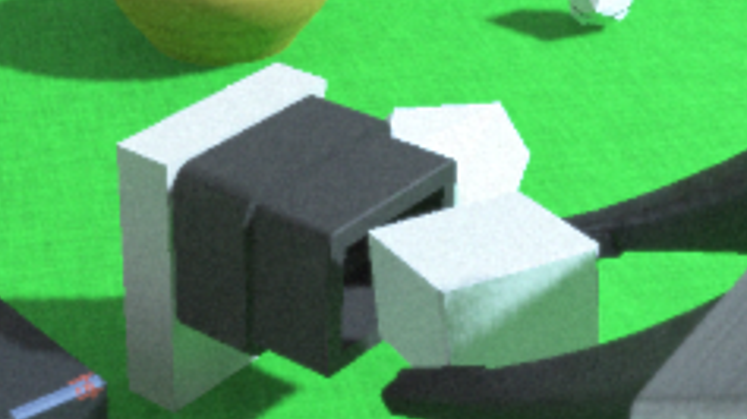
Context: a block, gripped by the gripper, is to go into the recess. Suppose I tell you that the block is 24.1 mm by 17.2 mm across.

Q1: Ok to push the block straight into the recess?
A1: Not yet. Tilt the block's back end 9 degrees toward the top of the picture and 29 degrees away from the viewer, pivoting on its leading end. Twist it 2 degrees clockwise, as seen from its back end. Move the block 3.9 mm toward the bottom of the picture and 5.5 mm away from the viewer. Then guide it straight in.
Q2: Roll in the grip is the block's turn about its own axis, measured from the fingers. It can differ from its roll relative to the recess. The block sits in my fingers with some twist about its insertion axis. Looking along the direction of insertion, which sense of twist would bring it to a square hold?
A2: Counterclockwise
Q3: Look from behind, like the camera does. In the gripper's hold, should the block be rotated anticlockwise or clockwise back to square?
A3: It should be rotated anticlockwise by 14 degrees.
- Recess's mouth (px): (393, 268)
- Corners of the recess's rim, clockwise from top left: (344, 248), (444, 185), (437, 286), (341, 353)
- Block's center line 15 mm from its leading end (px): (491, 298)
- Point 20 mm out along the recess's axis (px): (501, 312)
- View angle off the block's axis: 34 degrees
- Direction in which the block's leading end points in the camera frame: [-0.33, -0.41, 0.85]
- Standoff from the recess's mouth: 11.0 mm
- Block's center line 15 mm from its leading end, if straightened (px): (531, 296)
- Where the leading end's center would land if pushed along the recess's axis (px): (386, 238)
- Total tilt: 31 degrees
